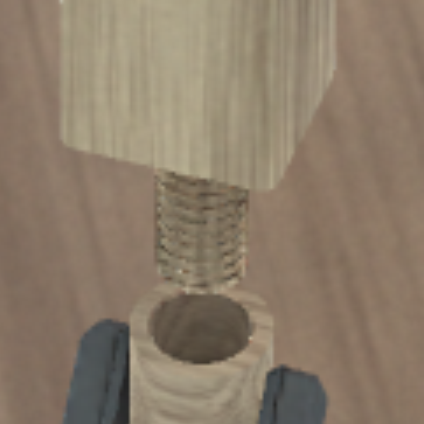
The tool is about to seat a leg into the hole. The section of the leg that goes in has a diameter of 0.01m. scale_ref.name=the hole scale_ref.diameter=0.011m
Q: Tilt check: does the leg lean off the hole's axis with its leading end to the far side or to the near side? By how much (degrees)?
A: 1 degree to the far side
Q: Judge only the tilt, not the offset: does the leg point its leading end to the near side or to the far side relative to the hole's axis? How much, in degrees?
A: 1 degree to the far side
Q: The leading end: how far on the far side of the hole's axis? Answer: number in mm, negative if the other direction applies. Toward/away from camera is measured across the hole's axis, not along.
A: 1.9
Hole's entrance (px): (201, 324)
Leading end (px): (201, 264)
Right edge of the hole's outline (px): (252, 325)
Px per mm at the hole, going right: 9.4
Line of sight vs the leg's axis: 50 degrees
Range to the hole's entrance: 17.8 cm
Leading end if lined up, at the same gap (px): (202, 276)
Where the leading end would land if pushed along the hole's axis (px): (201, 312)
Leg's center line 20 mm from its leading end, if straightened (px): (204, 103)
